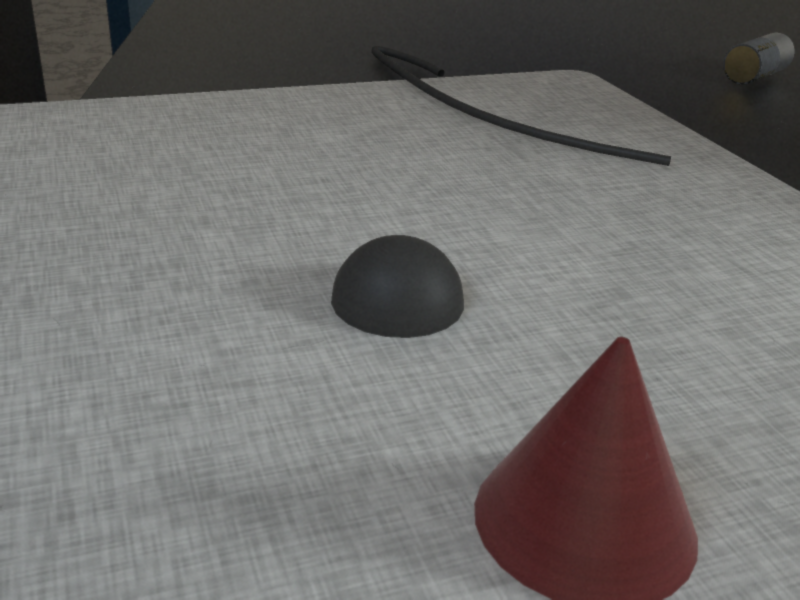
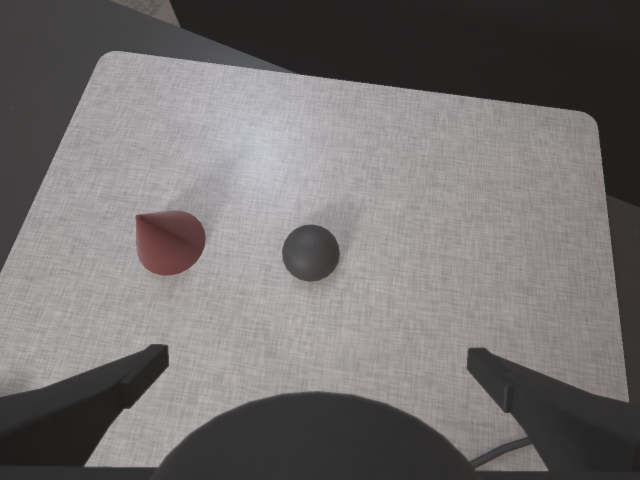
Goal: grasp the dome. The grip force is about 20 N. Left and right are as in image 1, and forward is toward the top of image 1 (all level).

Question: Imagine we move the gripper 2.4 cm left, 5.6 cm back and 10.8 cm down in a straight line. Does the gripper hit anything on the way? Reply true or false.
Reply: false
